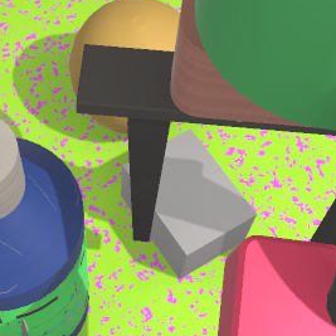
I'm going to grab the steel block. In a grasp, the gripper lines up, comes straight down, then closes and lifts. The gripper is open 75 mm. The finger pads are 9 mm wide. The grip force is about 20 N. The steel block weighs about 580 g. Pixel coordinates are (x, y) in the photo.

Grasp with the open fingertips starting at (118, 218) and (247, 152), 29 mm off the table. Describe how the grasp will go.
It's held firmly, and lifts cleanly.
